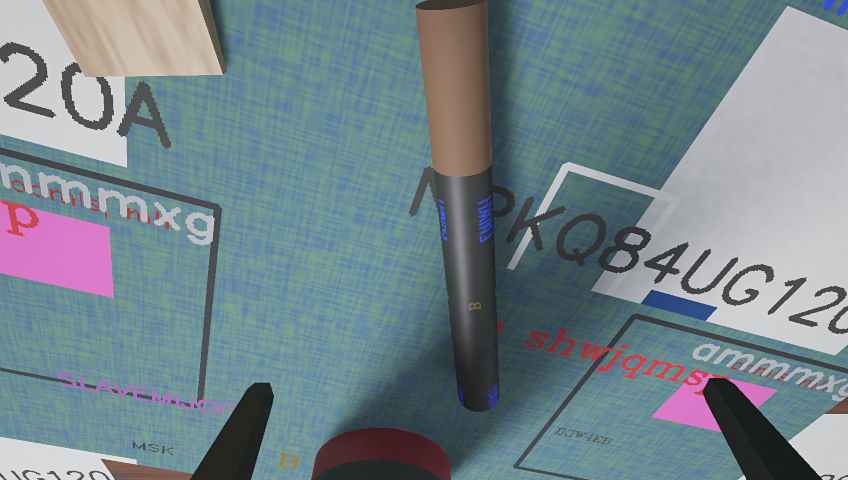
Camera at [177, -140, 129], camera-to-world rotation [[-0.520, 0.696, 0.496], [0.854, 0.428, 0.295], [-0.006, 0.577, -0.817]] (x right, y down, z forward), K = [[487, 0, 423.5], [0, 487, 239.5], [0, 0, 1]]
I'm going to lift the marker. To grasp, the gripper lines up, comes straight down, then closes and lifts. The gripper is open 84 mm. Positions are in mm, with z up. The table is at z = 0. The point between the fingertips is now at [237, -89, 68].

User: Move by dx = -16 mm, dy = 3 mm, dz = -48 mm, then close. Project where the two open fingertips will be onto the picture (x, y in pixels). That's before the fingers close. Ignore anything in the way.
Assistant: [353, 207] and [678, 201]

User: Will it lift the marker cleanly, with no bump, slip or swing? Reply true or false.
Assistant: false
